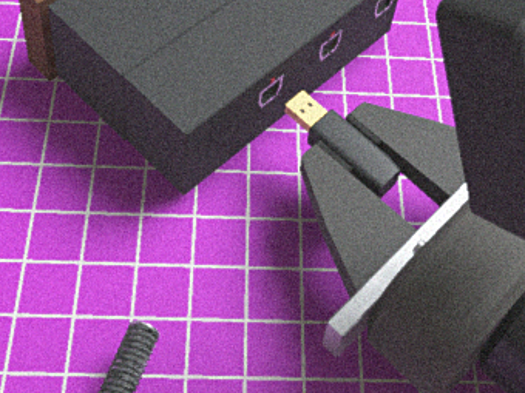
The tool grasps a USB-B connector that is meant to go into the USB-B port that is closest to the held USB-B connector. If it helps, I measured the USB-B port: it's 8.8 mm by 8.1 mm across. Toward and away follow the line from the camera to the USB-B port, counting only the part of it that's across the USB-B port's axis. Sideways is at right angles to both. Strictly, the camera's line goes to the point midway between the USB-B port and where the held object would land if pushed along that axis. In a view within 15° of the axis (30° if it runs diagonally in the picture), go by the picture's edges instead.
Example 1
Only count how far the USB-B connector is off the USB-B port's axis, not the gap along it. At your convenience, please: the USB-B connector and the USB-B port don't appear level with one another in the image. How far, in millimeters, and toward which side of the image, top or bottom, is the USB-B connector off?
Toward the top, 2 mm
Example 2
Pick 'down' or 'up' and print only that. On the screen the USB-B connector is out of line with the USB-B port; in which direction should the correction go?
down
